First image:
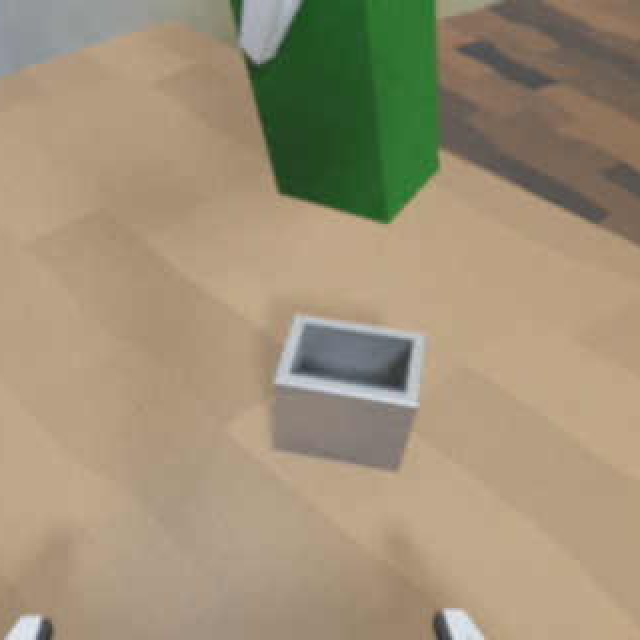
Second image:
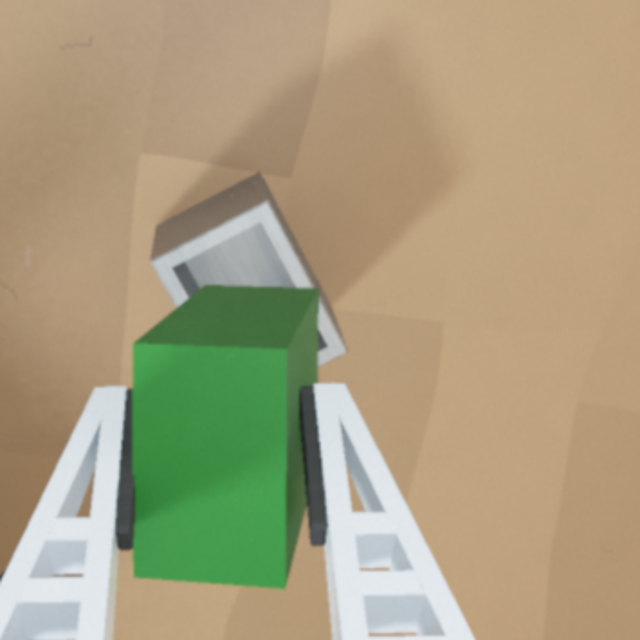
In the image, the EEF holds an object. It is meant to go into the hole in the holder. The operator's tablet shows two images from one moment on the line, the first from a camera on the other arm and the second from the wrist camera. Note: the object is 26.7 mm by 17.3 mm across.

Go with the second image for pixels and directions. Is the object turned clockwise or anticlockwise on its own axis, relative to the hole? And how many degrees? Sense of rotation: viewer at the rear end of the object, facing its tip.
clockwise, 27°
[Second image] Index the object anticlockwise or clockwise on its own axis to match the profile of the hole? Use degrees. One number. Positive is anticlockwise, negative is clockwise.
27
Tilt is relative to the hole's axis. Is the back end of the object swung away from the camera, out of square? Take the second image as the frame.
No
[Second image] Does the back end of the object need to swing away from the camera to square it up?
Yes
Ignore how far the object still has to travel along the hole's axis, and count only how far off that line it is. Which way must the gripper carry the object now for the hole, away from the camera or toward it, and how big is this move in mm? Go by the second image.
Away from the camera, 5 mm.
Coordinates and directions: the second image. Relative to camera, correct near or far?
Far
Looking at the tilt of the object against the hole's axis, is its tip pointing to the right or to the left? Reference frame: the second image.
right
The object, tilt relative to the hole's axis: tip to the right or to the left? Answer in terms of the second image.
right
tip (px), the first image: (356, 182)
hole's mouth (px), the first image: (352, 356)
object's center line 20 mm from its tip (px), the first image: (341, 77)
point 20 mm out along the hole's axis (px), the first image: (363, 291)
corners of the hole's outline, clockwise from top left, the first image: (303, 322), (414, 339), (406, 393), (288, 374)
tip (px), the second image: (260, 374)
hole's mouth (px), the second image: (250, 307)
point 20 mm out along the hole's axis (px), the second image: (256, 346)
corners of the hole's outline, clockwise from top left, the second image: (171, 267), (261, 221), (328, 346), (240, 390)
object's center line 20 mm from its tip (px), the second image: (239, 411)
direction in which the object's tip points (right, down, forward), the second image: [0.15, -0.05, 0.99]
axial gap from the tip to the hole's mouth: 44 mm
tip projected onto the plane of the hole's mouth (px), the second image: (247, 283)
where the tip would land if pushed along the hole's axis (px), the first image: (335, 348)
